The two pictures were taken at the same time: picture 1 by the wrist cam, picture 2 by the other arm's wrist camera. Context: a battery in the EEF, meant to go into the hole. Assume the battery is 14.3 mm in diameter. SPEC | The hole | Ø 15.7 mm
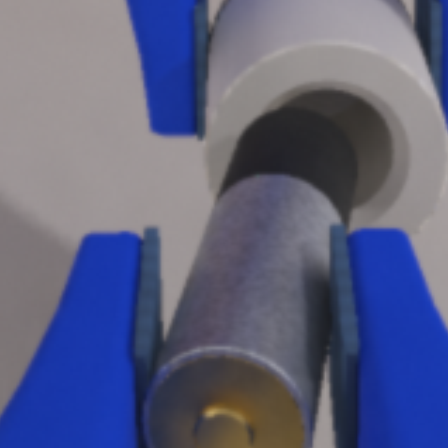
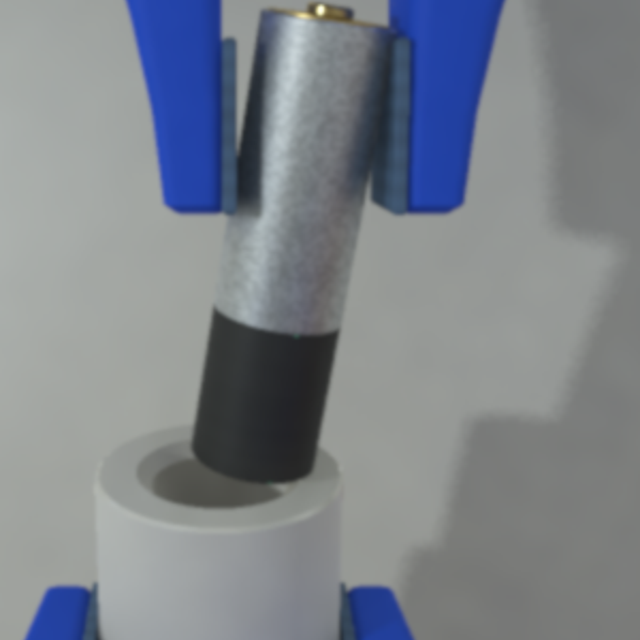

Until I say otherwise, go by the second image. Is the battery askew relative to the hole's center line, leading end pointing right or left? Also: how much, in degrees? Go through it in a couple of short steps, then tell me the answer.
Leading end at (251, 457)
50 mm back along its center line: (329, 17)
If it were straight, that would be at (255, 11)
The difference has a component of 74.0 px right
At about 9.67 px/mm, that's 74.0 / 9.67 = 7.7 mm
Its rear end leans asin(7.7 / 50) = 9° that way, so its leading end points left
=> Left, 9°
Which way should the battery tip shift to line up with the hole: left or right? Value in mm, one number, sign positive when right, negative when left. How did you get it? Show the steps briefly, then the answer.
Leading end at (251, 457), hole at (219, 470)
Gap along the axis ≈ 1.6 mm
Pushed straight in, it lands at (251, 470)
Its miss has a component of 32.6 px right
Scale that way ≈ 8.7 px/mm
Offset = 32.6 / 8.7 = 3.7 mm
=> -3.7
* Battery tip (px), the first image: (295, 165)
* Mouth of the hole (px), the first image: (327, 158)
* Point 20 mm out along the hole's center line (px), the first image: (339, 243)
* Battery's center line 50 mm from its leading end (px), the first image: (225, 429)
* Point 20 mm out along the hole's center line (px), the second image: (219, 303)
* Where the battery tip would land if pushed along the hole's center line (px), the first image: (294, 159)
